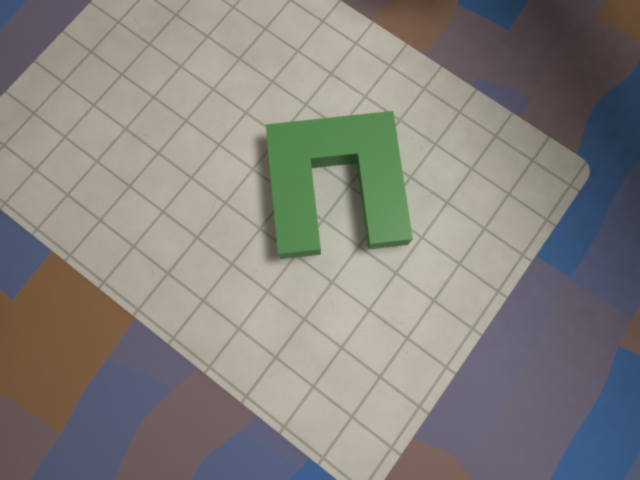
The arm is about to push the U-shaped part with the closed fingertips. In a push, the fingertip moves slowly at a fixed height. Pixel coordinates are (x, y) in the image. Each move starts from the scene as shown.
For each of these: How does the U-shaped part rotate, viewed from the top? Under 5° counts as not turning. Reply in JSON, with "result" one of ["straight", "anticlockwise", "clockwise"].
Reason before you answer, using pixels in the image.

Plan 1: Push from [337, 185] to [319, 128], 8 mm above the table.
Center of mass: [336, 178]
Looking along the push, its line passes 1 mm left of the center of mass.
That leaves almost no lever to turn it.
Answer: {"result": "straight"}

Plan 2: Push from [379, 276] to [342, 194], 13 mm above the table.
Center of mass: [336, 178]
Looking along the push, its line passes 1 mm left of the center of mass.
That leaves almost no lever to turn it.
Answer: {"result": "straight"}
